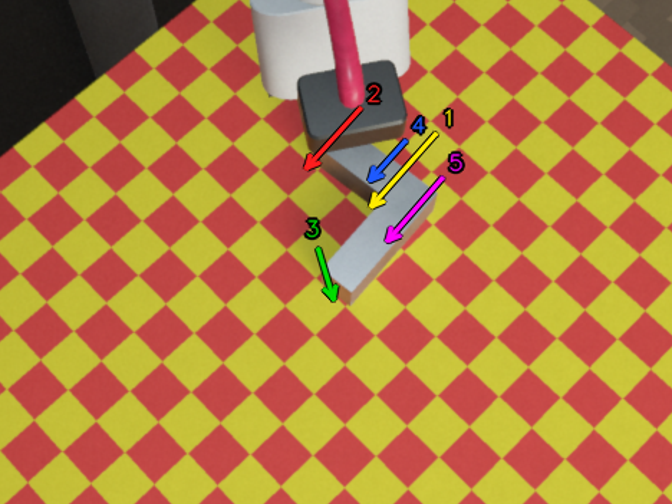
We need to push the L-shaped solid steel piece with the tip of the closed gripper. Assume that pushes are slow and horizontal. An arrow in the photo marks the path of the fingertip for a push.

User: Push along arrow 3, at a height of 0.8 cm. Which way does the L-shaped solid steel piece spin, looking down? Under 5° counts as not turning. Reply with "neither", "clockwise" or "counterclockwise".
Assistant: counterclockwise
